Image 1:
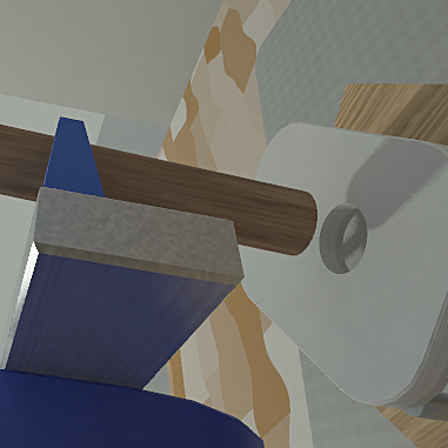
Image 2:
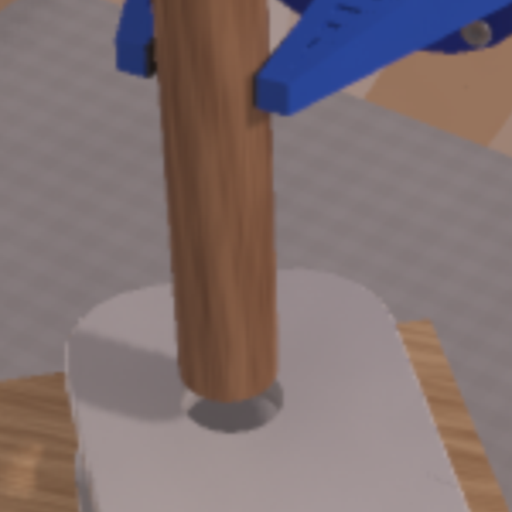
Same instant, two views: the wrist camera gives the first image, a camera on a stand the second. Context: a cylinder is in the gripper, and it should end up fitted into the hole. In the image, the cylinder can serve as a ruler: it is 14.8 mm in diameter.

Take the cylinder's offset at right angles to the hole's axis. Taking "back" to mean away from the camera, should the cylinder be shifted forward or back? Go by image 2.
back

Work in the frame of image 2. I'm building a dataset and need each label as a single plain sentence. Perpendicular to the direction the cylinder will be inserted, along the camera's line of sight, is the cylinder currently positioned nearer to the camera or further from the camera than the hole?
It is positioned nearer to the camera.

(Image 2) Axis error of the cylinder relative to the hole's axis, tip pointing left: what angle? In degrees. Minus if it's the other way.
-1

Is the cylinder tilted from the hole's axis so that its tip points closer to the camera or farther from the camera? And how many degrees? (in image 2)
2 degrees farther

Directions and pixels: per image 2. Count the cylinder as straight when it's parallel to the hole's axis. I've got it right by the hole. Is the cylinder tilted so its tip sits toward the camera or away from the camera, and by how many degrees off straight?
Tip away from the camera, 2°
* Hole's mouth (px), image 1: (341, 238)
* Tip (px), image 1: (297, 223)
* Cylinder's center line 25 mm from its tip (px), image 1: (189, 200)
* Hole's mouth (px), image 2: (232, 397)
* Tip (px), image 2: (228, 366)
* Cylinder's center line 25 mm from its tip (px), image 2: (222, 237)
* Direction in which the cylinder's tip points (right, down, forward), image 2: [0.01, 0.71, 0.70]
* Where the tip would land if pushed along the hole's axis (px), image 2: (229, 411)
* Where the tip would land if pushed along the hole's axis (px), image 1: (334, 230)

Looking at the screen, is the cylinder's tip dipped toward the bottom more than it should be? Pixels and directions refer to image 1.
Yes

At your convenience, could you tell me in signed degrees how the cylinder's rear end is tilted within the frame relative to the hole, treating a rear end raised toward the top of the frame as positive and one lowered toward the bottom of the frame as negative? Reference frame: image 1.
+2°
